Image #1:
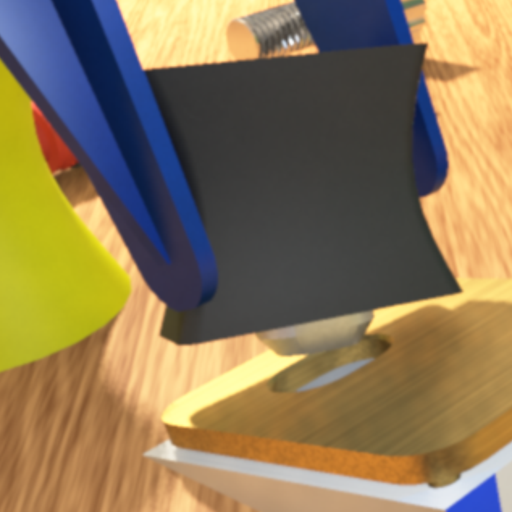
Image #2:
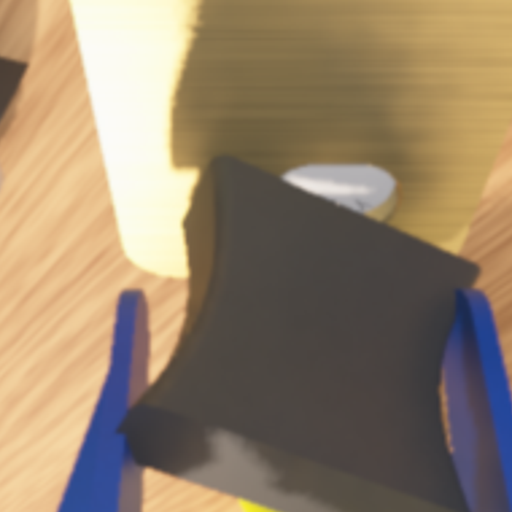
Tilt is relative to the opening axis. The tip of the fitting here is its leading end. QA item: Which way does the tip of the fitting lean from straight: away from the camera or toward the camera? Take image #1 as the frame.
The tip leans 8° toward the camera.
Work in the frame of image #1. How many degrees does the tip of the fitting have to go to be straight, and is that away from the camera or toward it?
8°, away from the camera
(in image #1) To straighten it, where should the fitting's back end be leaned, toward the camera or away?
It should be leaned toward the camera.
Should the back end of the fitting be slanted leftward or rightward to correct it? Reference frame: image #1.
It should be slanted leftward.
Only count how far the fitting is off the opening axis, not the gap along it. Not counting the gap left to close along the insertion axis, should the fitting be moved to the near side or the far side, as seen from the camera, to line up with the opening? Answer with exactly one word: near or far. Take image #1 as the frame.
near
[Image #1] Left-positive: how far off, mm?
1 mm
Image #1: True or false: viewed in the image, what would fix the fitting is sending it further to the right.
True
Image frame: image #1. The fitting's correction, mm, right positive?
1 mm
